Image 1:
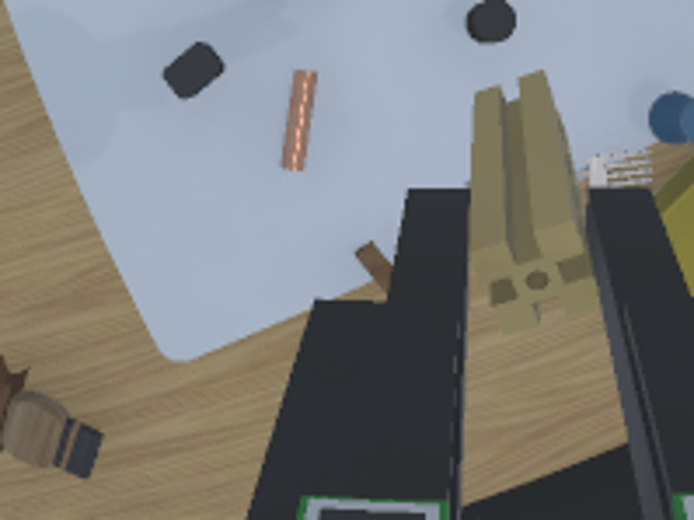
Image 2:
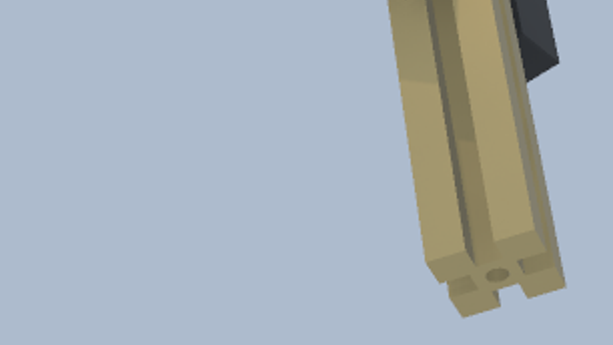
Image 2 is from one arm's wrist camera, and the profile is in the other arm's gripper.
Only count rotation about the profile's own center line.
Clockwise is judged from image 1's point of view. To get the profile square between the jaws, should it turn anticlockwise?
no
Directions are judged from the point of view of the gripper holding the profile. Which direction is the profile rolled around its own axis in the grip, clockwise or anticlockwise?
anticlockwise
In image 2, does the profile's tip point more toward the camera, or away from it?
toward
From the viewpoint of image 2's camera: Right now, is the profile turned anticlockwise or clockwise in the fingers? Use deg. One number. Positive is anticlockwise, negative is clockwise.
-20
